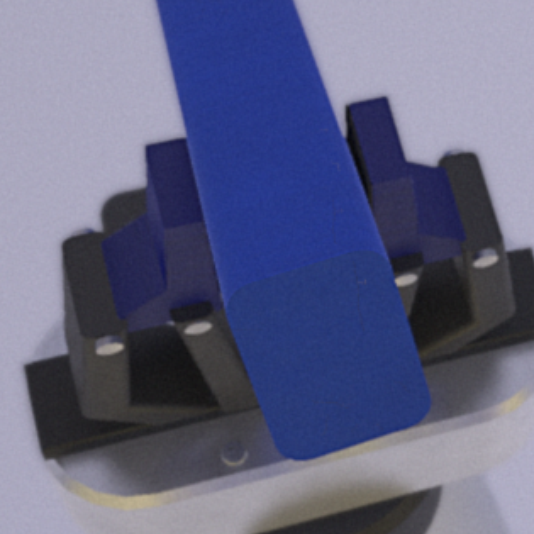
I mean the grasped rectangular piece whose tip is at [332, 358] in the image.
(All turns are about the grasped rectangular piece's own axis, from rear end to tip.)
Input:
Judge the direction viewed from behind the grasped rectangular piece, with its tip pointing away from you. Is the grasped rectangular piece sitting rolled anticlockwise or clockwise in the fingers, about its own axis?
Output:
Clockwise
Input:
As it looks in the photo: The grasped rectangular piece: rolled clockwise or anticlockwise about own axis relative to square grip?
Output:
Anticlockwise
